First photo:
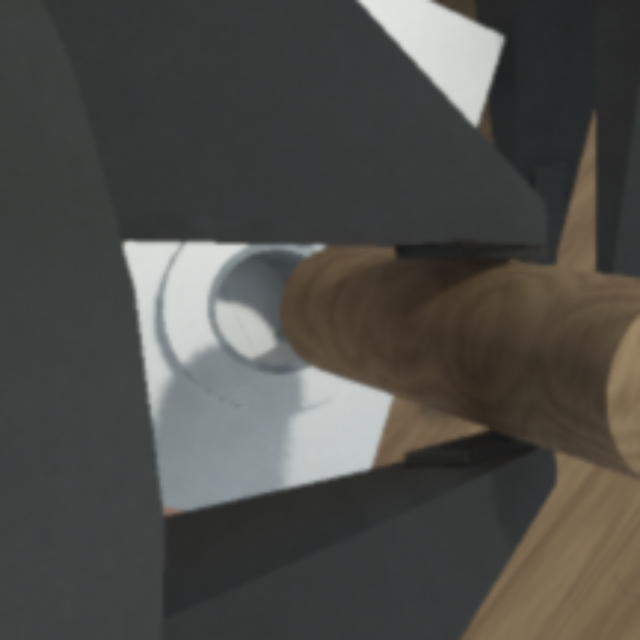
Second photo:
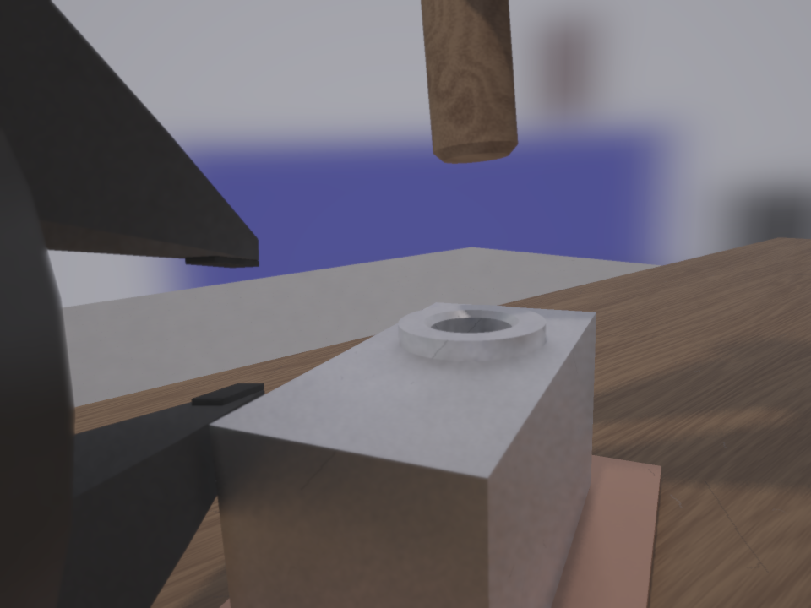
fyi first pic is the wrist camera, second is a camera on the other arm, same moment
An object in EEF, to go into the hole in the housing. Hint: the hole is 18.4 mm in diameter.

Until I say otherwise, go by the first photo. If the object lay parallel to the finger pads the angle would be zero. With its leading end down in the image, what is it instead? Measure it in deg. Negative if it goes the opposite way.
-6

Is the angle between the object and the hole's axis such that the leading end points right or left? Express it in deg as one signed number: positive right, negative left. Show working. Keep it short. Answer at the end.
Leading end at (345, 307)
50 mm back along its center line: (530, 350)
If it were straight, that would be at (503, 303)
The difference has a component of 29.0 px right
At about 9.0 px/mm, that's 29.0 / 9.0 = 3.2 mm
Its back end leans asin(3.2 / 50) = 4° that way, so its leading end points left
Answer: -4

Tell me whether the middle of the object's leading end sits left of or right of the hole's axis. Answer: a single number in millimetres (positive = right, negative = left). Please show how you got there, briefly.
Leading end at (345, 307), hole at (281, 306)
Gap along the axis ≈ 35.7 mm
Pushed straight in, it lands at (271, 309)
Its miss has a component of 10.5 px left
Scale that way ≈ 6.76 px/mm
Offset = 10.5 / 6.76 = 1.6 mm
Answer: -1.6

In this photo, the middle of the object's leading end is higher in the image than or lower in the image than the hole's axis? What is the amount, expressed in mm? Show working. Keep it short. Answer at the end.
Leading end at (345, 307), hole at (281, 306)
Gap along the axis ≈ 35.7 mm
Pushed straight in, it lands at (271, 309)
Its miss has a component of 2.9 px down in the image
Scale that way ≈ 6.3 px/mm
Offset = 2.9 / 6.3 = 0.5 mm
Answer: Lower, 0.5 mm

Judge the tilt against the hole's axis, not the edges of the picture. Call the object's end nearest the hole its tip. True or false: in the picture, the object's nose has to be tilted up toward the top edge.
False

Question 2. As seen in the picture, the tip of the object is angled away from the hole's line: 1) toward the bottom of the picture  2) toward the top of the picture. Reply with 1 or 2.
2

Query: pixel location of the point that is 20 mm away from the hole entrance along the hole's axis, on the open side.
(321, 305)

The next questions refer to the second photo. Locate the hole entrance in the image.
(470, 320)

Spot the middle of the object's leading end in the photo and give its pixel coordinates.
(475, 158)

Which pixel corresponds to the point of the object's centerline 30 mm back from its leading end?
(465, 12)

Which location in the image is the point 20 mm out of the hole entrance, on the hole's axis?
(469, 232)

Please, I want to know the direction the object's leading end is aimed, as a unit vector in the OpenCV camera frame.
[0.09, 0.99, 0.11]

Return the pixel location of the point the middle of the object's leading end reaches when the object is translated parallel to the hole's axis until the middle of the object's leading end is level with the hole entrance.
(477, 320)

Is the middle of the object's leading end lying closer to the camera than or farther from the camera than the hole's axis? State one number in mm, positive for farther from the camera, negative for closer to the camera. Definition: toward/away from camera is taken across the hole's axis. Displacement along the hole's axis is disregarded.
0.4

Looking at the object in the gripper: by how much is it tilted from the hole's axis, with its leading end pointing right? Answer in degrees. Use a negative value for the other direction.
3

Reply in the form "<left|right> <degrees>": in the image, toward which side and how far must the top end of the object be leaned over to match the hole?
right 3
